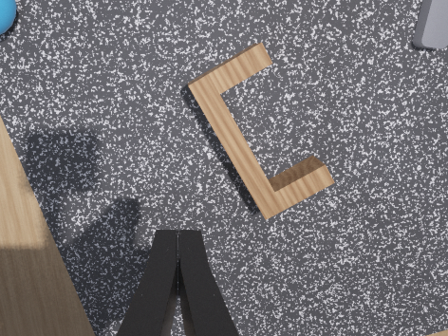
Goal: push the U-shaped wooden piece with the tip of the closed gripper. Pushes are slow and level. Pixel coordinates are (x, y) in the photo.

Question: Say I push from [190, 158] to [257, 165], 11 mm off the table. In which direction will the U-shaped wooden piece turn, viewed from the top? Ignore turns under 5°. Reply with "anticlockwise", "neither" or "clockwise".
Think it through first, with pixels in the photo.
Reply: In the photo, it goes mostly right.
The center of mass is at [249, 138].
The push's line passes below the center of mass.
Pushing right, below the center of mass, turns it counterclockwise.
Answer: anticlockwise
